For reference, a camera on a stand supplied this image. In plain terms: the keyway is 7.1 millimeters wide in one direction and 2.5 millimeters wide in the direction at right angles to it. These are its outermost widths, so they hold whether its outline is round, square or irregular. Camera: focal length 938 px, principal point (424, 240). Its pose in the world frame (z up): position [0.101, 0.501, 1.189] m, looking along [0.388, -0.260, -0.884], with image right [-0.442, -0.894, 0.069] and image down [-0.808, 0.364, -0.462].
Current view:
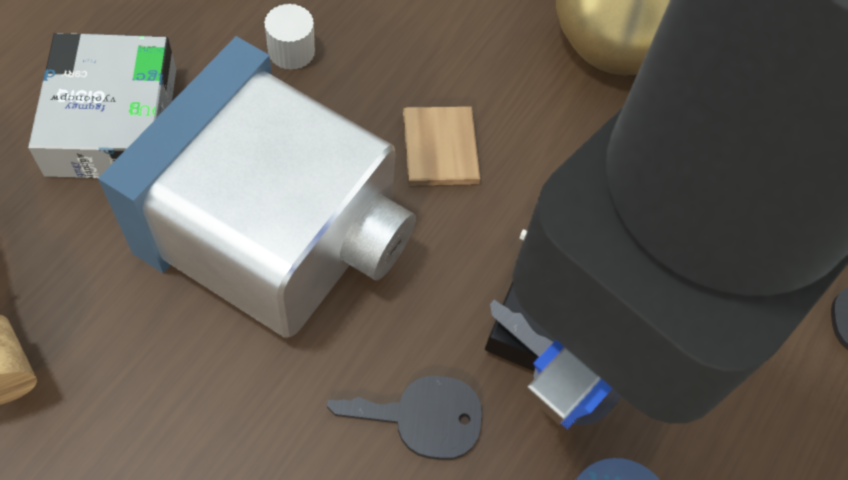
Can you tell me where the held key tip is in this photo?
(492, 302)
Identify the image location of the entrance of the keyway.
(395, 247)
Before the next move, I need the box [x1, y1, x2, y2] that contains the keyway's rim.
[389, 238, 401, 256]
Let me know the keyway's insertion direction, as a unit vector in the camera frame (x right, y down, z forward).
[-0.84, -0.50, 0.20]
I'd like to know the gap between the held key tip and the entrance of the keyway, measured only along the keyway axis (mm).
39 mm
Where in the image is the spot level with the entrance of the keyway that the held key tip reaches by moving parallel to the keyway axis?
(395, 243)
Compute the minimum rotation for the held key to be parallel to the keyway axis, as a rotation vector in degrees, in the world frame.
[0, 0, 11]
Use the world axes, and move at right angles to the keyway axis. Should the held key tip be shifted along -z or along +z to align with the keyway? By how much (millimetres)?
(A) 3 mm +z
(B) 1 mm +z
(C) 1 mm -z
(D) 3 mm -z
D
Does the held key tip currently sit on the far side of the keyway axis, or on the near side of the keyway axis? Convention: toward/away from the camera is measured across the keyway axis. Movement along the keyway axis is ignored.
Near side
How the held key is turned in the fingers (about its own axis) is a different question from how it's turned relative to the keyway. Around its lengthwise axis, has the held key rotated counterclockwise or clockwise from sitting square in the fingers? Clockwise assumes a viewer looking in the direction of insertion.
Counterclockwise
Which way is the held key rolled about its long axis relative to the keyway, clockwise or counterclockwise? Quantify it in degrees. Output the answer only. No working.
Counterclockwise, 23.8 deg
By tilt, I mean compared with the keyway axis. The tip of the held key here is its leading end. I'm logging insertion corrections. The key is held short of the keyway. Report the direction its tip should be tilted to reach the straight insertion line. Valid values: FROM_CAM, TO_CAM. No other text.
TO_CAM
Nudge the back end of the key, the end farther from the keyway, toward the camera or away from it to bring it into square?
Away from it
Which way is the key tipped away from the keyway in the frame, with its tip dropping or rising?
rising
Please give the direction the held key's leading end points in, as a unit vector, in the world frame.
[0.94, 0.35, 0.00]
